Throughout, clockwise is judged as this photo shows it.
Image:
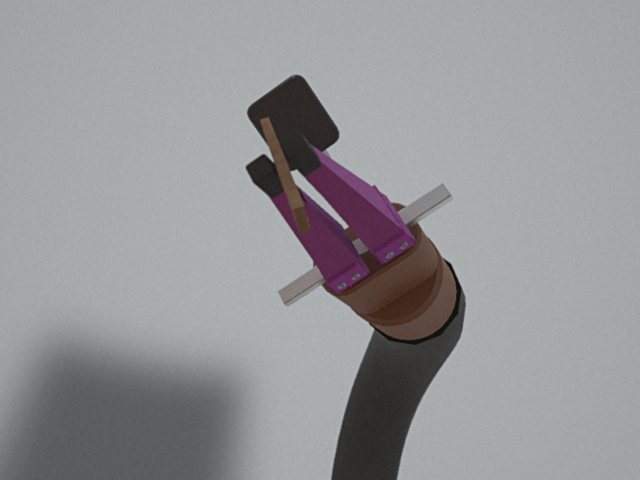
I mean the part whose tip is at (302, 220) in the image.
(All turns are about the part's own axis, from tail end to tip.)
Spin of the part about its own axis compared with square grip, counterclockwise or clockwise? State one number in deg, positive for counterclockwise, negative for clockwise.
-19
